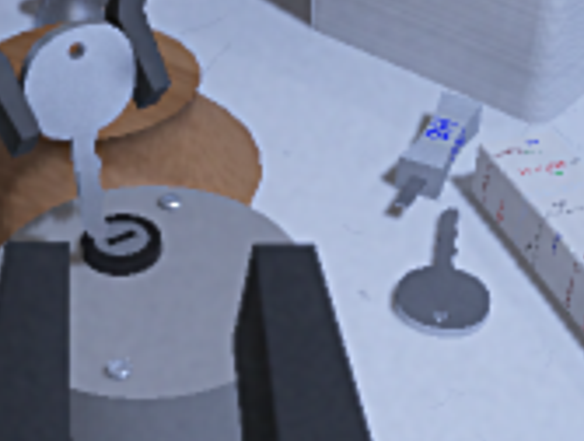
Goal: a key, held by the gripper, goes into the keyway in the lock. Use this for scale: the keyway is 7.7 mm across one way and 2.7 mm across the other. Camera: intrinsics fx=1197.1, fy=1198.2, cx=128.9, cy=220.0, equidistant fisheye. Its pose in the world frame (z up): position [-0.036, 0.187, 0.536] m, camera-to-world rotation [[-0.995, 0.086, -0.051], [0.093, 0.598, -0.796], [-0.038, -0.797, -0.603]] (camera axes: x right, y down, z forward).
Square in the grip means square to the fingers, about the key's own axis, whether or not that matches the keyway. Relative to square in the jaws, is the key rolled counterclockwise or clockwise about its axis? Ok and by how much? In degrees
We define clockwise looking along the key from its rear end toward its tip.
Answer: Hard to tell from this view: somewhere between 38 degrees clockwise and 8 degrees counterclockwise. I'd look again from closer, or from another side.
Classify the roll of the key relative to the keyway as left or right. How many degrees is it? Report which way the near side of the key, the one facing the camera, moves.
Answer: Hard to tell from this view: somewhere between 38 degrees left and 7 degrees right. I'd look again from closer, or from another side.
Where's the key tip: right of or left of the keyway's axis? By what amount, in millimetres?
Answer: left, 5.0 mm
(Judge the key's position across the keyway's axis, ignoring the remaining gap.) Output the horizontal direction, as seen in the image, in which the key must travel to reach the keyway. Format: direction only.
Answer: right
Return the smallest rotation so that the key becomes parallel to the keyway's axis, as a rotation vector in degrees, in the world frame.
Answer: [0, -3, 0]
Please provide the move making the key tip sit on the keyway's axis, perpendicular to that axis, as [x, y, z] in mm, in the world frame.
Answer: [-5.4, -8.0, 0.0]
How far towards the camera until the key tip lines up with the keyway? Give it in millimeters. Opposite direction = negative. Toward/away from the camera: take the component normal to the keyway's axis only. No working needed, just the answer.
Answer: -8.2
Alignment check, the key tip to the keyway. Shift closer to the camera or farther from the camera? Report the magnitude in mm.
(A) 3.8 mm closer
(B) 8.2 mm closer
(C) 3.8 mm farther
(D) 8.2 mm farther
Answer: D
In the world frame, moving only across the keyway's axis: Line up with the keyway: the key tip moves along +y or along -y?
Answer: -y
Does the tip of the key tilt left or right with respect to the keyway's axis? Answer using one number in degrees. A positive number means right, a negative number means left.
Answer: +3
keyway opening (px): (121, 238)
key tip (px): (99, 236)
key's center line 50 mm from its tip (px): (73, 48)
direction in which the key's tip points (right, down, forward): [0.09, 0.79, 0.61]
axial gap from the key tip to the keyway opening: 7.4 mm
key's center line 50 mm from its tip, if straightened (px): (87, 46)
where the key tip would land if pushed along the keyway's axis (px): (101, 260)
